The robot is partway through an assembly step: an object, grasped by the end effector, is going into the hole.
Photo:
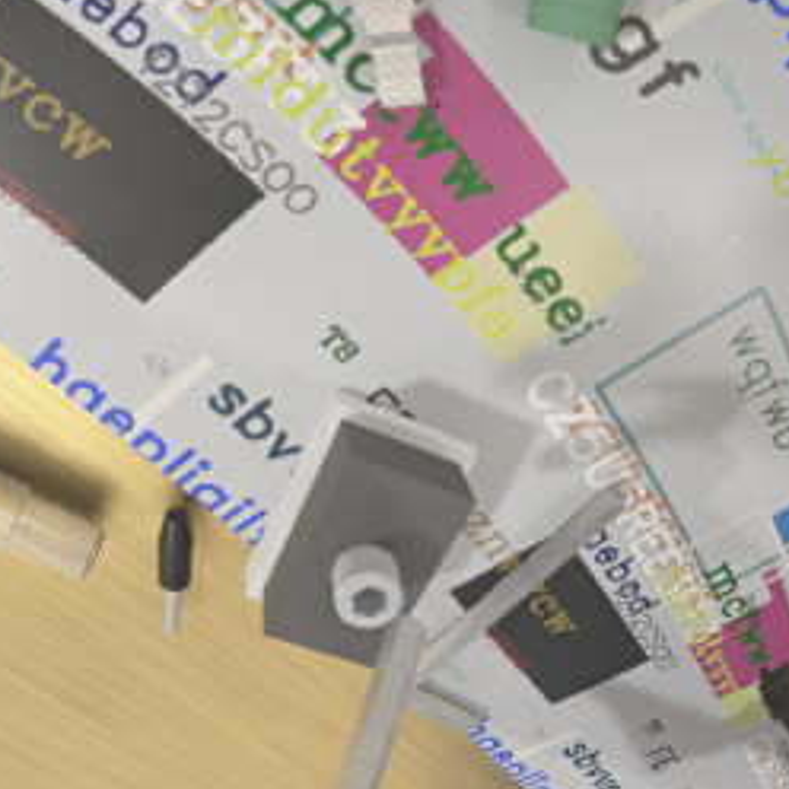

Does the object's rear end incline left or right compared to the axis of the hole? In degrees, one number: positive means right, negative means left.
-21
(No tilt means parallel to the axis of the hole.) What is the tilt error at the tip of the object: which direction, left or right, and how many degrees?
Right, 21°
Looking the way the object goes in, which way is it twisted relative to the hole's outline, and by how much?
Counterclockwise, 11°
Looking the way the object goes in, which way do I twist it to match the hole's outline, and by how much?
Clockwise, 11°
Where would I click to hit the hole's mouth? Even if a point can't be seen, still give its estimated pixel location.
(369, 602)
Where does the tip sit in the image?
(409, 626)
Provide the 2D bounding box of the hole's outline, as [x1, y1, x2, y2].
[351, 586, 387, 617]
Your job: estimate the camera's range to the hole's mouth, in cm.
15.4 cm
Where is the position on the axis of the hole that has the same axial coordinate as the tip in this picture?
(374, 630)
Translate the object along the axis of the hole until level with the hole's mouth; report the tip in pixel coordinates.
(403, 597)
